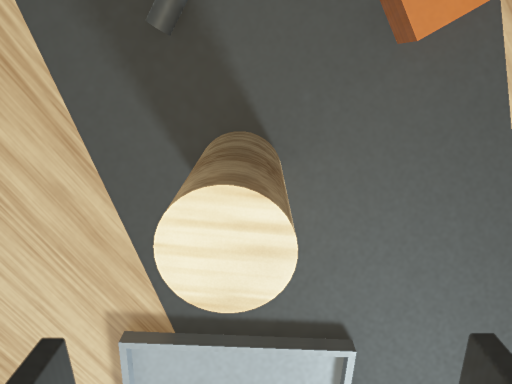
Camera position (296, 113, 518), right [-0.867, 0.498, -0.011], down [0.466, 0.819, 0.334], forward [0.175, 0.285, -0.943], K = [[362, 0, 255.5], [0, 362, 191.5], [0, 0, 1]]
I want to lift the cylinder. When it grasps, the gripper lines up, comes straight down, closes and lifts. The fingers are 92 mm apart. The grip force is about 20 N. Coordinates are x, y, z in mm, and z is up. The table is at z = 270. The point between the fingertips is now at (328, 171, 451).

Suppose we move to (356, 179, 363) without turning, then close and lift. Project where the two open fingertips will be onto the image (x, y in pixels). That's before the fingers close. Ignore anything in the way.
(125, 255) and (314, 252)

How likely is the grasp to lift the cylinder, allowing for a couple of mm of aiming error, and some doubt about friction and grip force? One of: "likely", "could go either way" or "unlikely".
could go either way

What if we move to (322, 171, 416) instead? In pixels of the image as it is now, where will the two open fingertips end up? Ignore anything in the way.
(139, 272) and (423, 268)

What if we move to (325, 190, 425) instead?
(156, 335) and (448, 332)

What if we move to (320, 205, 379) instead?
(212, 282) and (418, 279)

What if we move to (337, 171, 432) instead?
(79, 324) and (397, 321)
